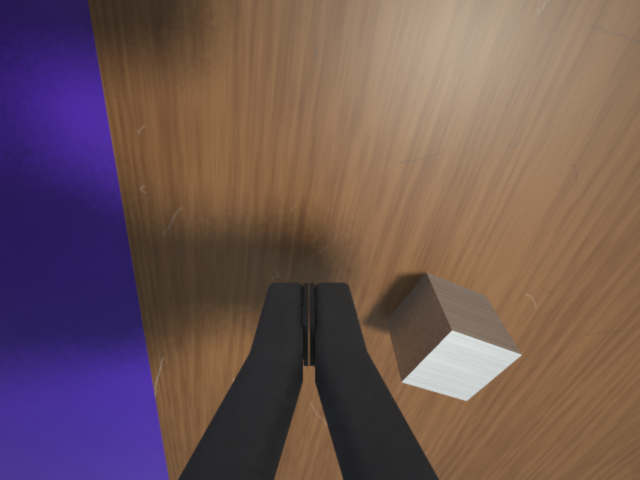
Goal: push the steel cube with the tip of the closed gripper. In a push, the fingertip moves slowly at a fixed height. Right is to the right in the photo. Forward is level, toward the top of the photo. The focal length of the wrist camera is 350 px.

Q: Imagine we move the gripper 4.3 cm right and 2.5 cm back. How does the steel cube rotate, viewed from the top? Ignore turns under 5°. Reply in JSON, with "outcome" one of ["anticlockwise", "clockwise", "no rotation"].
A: {"outcome": "anticlockwise"}

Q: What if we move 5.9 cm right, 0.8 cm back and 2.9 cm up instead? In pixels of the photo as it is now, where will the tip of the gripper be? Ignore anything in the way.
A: (566, 414)

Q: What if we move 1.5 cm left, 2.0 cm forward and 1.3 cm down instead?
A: (254, 218)

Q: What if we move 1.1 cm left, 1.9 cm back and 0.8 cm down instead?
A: (278, 328)

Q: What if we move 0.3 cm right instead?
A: (320, 303)

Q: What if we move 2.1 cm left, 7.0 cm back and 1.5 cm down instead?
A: (263, 399)
